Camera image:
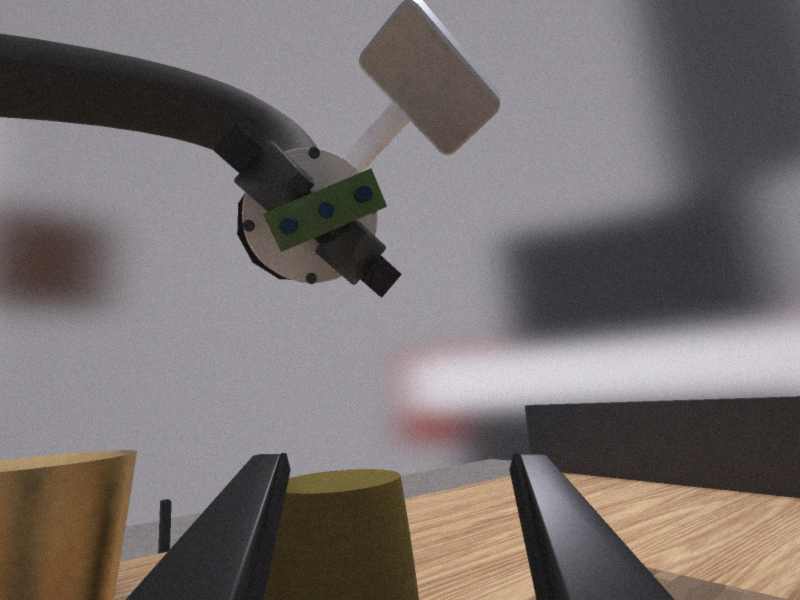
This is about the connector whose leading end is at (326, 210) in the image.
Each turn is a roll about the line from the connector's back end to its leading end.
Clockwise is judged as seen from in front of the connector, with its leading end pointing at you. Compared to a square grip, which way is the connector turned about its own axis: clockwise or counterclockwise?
Clockwise

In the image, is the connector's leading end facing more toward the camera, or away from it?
Toward

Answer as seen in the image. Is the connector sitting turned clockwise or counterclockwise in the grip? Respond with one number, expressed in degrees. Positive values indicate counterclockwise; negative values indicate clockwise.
-25

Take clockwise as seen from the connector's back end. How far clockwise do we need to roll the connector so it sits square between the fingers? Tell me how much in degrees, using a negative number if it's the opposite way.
25
